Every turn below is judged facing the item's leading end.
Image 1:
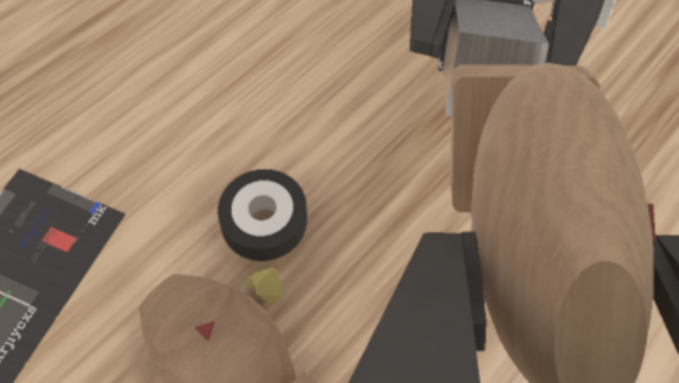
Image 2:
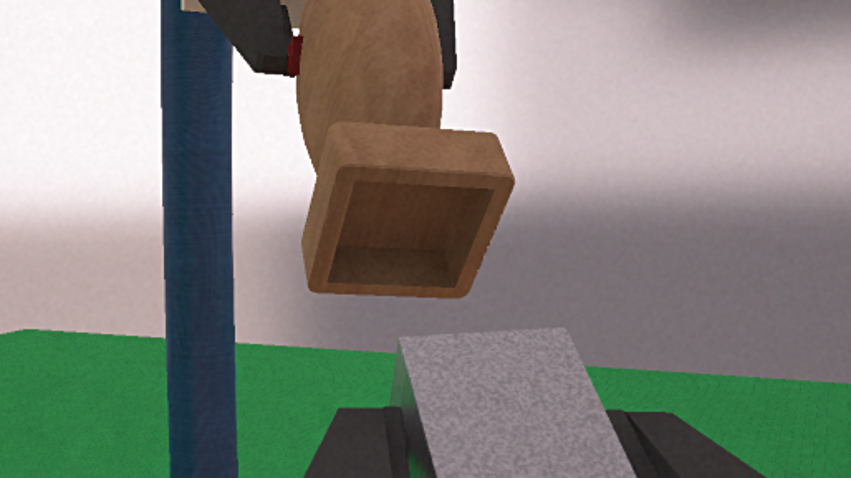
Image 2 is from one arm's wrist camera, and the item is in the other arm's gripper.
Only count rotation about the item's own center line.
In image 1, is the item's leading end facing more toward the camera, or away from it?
Away
